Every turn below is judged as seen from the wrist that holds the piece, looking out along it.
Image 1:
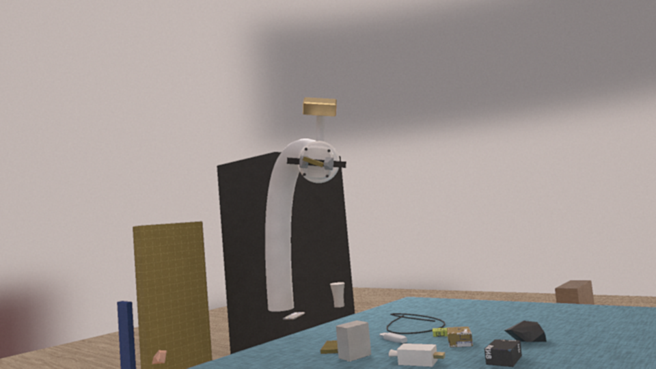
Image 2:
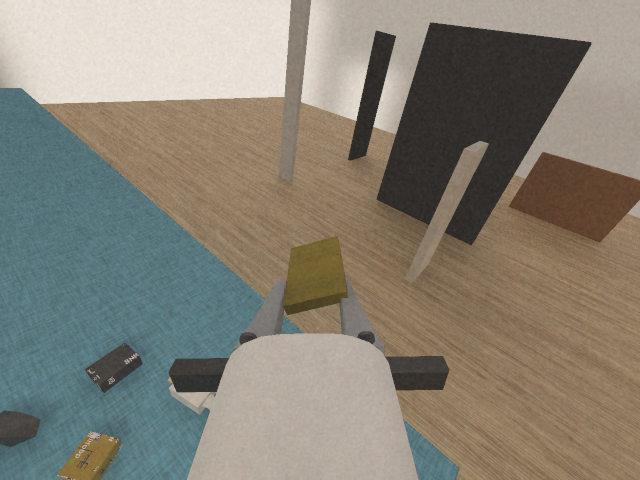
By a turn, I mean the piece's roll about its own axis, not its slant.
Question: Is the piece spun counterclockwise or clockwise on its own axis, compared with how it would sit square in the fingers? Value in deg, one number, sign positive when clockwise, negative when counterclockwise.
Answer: -15
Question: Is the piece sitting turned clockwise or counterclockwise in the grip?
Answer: counterclockwise
